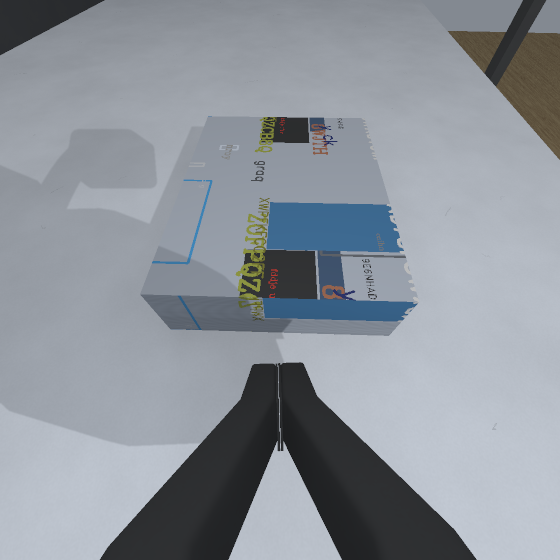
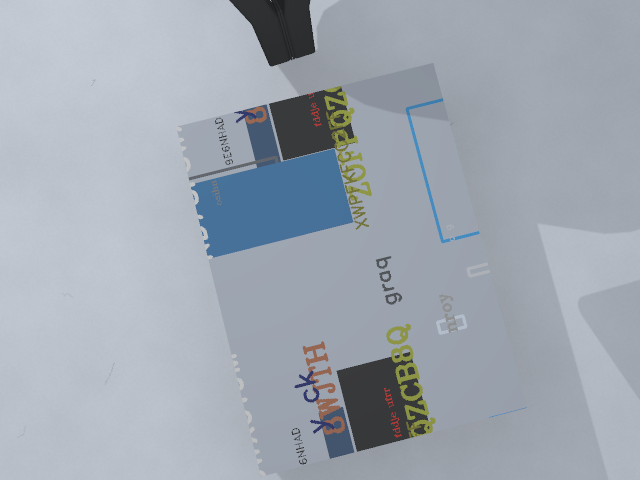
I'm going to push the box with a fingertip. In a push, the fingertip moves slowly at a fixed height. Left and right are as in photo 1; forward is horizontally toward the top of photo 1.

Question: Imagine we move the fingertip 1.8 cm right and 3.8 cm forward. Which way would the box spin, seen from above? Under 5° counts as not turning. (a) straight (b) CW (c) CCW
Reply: c

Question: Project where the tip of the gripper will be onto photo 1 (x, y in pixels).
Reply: [318, 295]

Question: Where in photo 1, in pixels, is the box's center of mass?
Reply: [282, 207]
